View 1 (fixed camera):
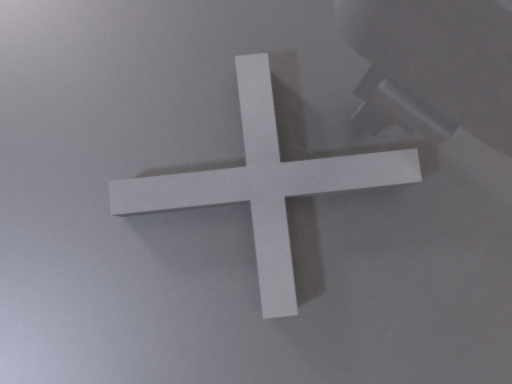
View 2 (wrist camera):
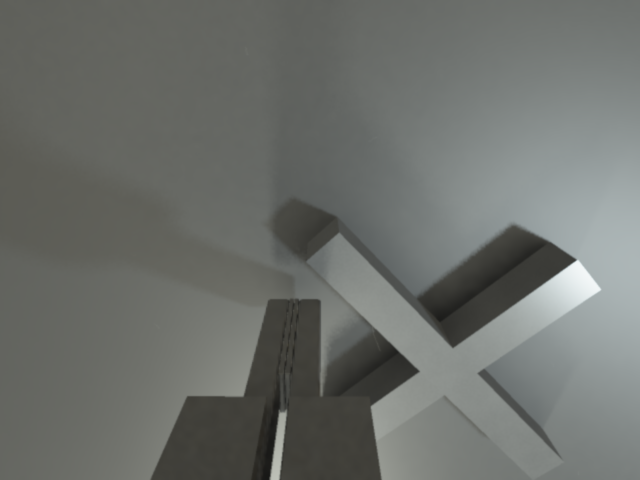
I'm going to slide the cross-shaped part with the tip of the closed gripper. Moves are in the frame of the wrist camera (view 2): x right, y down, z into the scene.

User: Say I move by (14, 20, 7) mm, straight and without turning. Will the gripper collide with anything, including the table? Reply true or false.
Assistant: false

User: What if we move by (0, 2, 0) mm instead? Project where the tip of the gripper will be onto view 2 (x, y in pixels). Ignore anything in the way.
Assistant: (294, 321)

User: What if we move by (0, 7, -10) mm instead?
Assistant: (293, 339)
